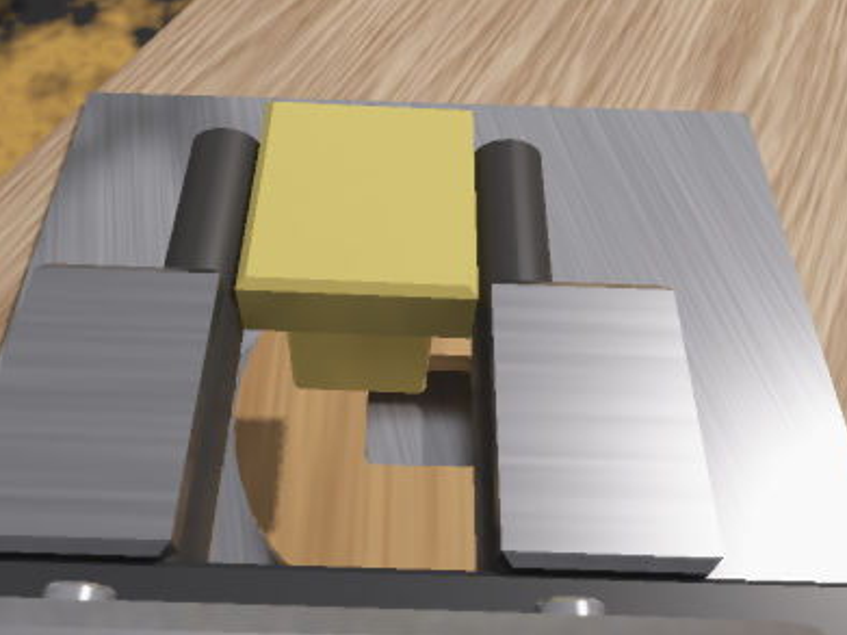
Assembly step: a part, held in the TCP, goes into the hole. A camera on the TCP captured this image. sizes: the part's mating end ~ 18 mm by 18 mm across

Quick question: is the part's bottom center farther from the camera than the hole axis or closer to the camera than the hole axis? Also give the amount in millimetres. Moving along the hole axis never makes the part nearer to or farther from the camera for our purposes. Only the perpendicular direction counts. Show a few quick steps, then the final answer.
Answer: Bottom at (363, 328), hole at (422, 407)
Gap along the axis ≈ 36.8 mm
Pushed straight in, it lands at (364, 425)
Its miss has a component of 20.3 px closer to the camera
Scale that way ≈ 5.76 px/mm
Offset = 20.3 / 5.76 = 3.5 mm
=> Closer, 3.5 mm

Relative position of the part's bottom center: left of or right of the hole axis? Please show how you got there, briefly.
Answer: Bottom at (363, 328), hole at (422, 407)
Gap along the axis ≈ 36.8 mm
Pushed straight in, it lands at (364, 425)
Its miss has a component of 56.7 px left
Scale that way ≈ 5.72 px/mm
Offset = 56.7 / 5.72 = 9.9 mm
=> Left

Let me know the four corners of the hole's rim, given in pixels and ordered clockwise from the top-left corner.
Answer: (368, 353), (475, 355), (479, 467), (363, 464)

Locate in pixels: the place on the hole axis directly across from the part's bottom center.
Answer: (432, 309)
